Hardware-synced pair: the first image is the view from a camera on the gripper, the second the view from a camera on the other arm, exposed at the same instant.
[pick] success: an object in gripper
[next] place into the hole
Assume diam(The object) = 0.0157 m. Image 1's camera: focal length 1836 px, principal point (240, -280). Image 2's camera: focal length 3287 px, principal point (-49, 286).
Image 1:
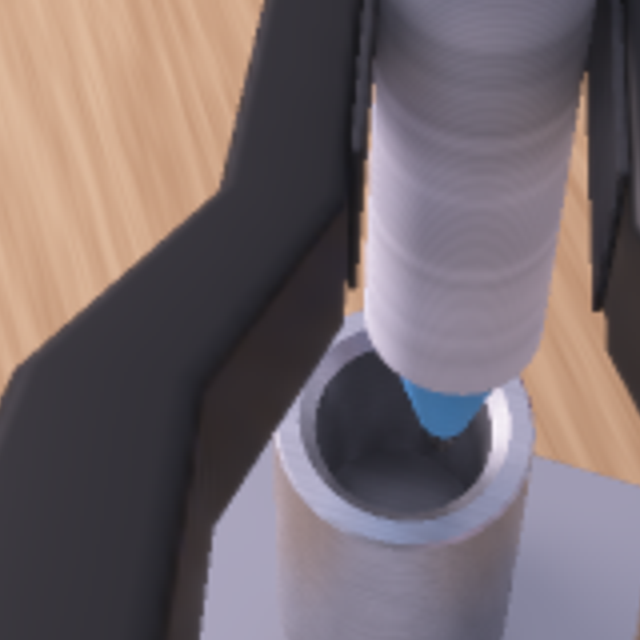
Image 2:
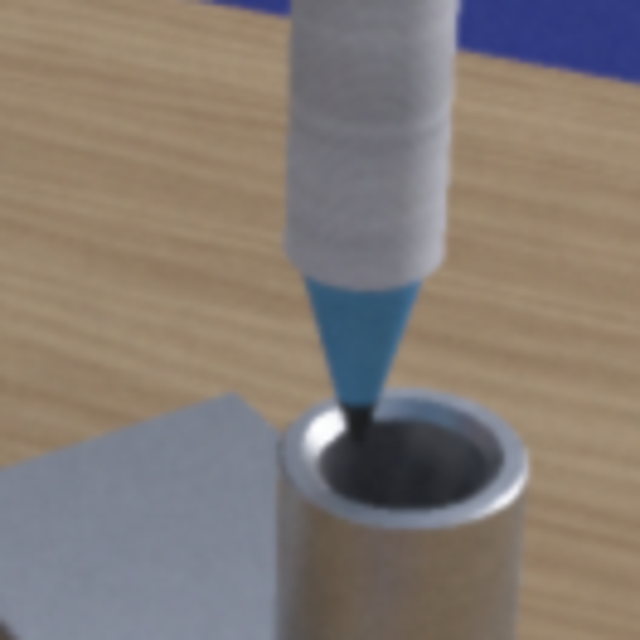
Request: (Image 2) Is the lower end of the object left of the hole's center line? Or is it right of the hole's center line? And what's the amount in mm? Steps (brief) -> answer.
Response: Lower end at (356, 438), hole at (402, 453)
Gap along the axis ≈ 1.8 mm
Pushed straight in, it lands at (355, 452)
Its miss has a component of 47.2 px left
Scale that way ≈ 9.77 px/mm
Offset = 47.2 / 9.77 = 4.8 mm
Answer: Left, 4.8 mm
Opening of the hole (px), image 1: (404, 418)
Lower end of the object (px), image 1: (440, 444)
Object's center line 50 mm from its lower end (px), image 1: (472, 121)
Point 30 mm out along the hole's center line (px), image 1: (416, 243)
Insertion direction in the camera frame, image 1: [0.02, 0.76, 0.65]
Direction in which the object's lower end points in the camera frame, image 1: [0.02, 0.76, 0.65]
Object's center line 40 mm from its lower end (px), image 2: (369, 98)
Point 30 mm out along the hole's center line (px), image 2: (414, 202)
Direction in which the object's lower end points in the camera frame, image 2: [0.03, 0.85, 0.53]
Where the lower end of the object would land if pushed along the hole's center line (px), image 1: (439, 454)
